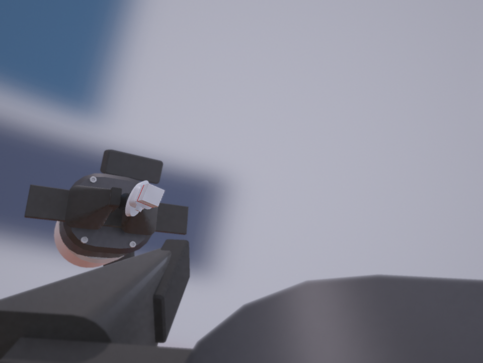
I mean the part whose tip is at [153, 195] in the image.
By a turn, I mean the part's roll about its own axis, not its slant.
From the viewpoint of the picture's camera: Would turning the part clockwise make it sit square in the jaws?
No

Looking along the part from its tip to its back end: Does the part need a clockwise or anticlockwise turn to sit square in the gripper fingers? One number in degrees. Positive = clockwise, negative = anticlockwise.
-15

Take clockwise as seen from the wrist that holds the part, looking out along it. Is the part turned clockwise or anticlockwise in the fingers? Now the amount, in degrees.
Anticlockwise, 15 degrees
